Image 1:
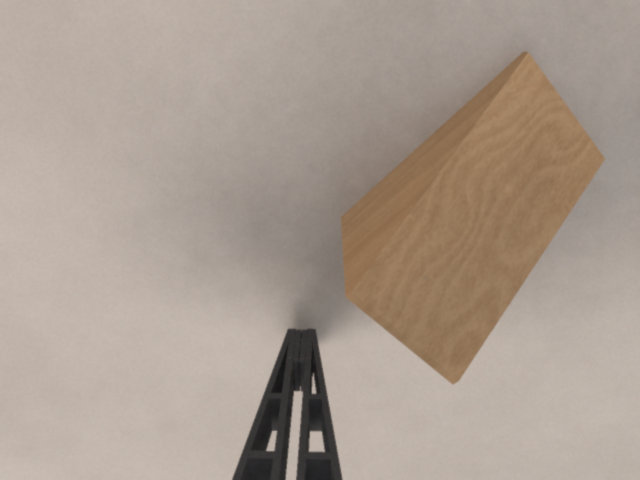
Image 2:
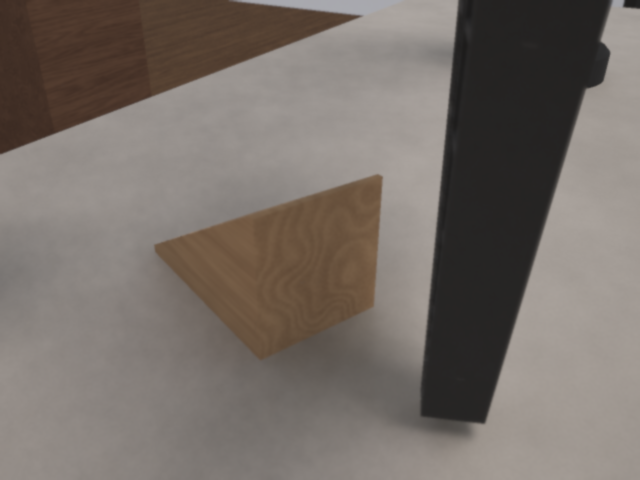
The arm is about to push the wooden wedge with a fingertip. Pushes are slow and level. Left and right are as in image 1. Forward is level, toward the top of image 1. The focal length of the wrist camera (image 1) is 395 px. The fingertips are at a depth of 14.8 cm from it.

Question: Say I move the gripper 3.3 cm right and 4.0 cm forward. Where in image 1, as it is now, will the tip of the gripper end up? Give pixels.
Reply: (401, 252)

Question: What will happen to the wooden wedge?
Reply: It slides along with almost no turn.
